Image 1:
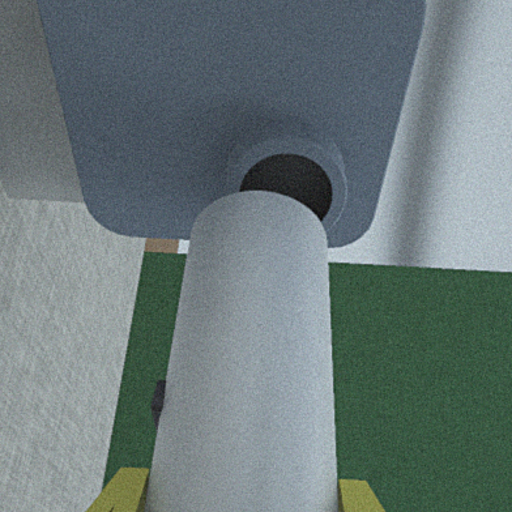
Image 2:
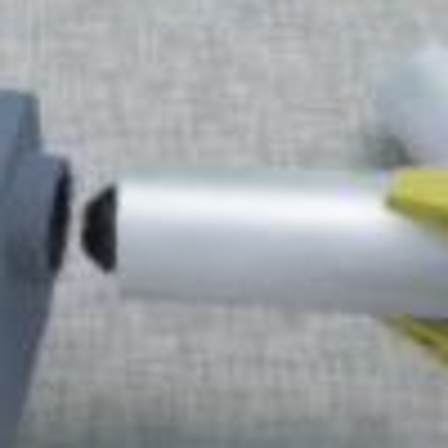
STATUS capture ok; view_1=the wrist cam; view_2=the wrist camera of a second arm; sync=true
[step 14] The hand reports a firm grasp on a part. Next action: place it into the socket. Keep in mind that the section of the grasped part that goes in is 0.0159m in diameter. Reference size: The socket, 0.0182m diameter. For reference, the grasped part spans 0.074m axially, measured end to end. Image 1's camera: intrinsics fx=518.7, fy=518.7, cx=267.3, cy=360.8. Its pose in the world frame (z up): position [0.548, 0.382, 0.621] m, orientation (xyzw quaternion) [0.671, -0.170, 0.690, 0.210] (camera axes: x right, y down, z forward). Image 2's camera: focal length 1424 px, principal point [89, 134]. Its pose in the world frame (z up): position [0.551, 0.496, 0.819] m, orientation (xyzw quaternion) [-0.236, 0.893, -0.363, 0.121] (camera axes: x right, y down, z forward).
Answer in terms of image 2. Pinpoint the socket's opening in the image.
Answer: [59, 222]

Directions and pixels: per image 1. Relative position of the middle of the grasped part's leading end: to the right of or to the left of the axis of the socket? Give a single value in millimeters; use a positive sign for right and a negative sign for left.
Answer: -5

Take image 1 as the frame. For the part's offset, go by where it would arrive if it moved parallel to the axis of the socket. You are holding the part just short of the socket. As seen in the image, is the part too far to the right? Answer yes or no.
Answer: No

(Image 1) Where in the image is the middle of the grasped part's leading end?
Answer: [260, 222]

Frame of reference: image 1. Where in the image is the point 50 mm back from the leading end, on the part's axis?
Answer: [245, 465]

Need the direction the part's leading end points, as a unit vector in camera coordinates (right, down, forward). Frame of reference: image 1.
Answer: [0.03, -0.83, 0.55]

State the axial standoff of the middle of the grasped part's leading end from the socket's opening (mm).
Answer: 4 mm

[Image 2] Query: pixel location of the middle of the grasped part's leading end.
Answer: [83, 227]

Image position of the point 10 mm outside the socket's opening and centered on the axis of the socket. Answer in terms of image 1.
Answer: [286, 228]

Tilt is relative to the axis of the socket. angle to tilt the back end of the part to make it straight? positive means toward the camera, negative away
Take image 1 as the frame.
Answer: +6°

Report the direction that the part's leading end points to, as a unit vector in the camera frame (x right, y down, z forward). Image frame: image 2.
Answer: [-1.00, -0.05, 0.09]

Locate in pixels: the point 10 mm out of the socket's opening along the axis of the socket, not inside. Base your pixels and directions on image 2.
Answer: [113, 229]

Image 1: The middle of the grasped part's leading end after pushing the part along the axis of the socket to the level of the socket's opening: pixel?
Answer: [260, 211]

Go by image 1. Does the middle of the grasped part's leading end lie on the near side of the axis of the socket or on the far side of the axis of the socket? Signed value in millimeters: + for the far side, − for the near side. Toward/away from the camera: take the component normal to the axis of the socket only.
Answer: 3

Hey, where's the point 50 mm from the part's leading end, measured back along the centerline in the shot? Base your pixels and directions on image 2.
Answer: [360, 242]

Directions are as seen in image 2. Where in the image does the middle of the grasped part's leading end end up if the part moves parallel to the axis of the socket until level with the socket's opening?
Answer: [64, 225]

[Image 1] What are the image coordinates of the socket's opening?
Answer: [285, 197]

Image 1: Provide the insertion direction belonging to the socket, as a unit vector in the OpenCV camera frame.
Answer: [0.01, -0.77, 0.64]
